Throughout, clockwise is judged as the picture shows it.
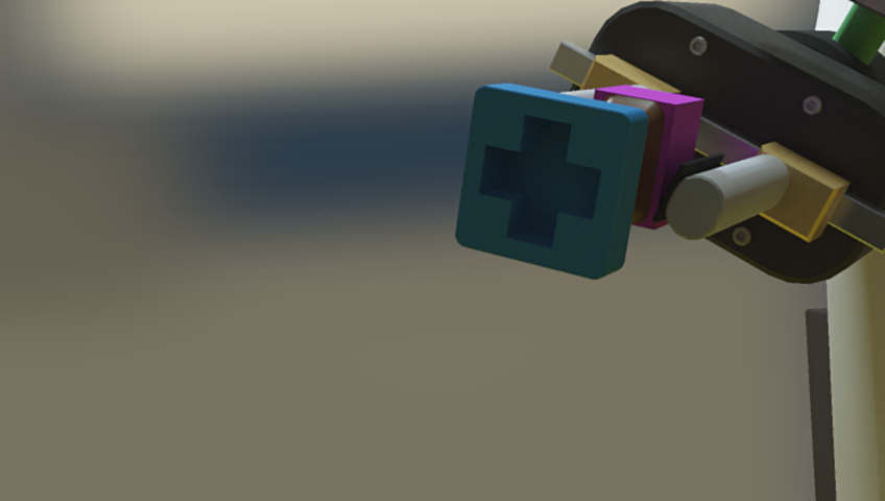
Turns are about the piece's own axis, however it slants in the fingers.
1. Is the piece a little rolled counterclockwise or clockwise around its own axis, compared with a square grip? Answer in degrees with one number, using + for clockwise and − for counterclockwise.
-17
